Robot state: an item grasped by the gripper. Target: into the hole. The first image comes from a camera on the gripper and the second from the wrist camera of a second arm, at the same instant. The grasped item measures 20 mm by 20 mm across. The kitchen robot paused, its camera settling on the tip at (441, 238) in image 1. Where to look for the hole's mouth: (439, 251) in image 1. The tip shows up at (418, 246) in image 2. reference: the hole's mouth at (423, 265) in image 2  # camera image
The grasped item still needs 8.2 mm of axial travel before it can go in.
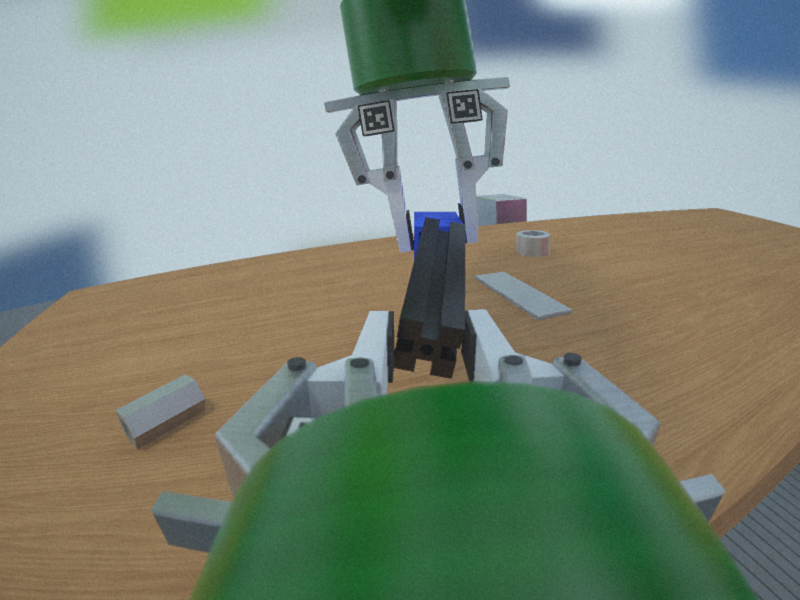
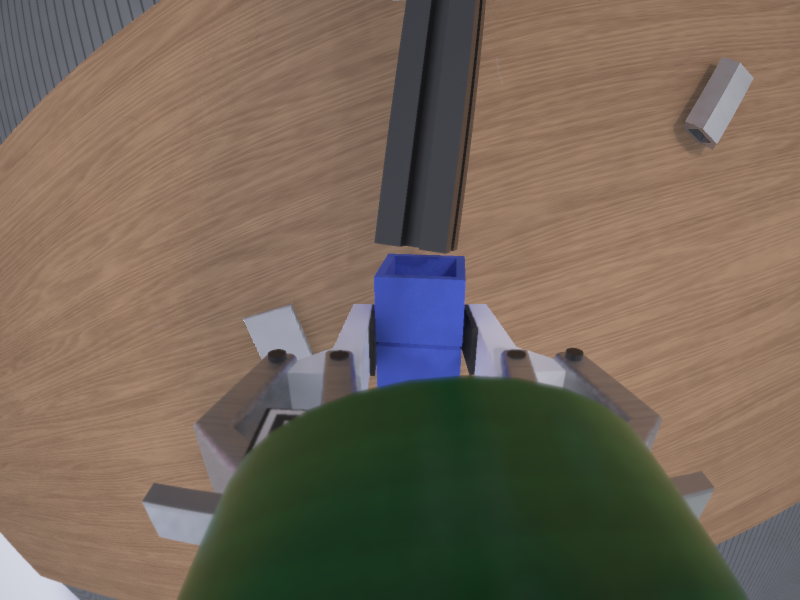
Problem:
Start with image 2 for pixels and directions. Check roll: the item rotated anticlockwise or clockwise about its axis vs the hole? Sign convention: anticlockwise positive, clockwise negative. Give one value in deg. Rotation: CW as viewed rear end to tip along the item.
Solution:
-9
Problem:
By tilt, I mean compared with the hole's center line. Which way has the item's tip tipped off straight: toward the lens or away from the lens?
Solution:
Toward the lens, by 9°.
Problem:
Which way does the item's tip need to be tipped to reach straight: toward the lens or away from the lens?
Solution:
Away from the lens, by 9°.
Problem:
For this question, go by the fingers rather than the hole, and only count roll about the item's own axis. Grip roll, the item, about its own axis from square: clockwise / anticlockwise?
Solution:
Clockwise
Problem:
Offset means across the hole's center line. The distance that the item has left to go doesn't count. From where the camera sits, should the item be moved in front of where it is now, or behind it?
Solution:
behind
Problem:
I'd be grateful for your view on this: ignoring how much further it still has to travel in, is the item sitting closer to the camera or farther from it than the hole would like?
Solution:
closer
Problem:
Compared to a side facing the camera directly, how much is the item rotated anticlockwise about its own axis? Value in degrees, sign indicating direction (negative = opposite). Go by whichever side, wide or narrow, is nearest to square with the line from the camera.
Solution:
-13
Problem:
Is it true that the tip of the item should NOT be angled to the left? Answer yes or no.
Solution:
yes
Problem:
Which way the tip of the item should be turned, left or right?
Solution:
It should be turned to the right.
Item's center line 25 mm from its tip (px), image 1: (439, 259)
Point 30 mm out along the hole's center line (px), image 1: (442, 266)
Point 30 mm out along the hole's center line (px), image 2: (424, 169)
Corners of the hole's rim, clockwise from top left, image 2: (394, 255), (456, 257), (456, 276), (384, 274)
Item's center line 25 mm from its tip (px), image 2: (429, 161)
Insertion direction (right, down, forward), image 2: [0.00, 0.93, 0.36]
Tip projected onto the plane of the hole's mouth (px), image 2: (417, 273)
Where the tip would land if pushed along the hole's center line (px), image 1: (440, 235)
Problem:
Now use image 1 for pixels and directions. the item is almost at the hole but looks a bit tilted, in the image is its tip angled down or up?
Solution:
its tip is angled up.
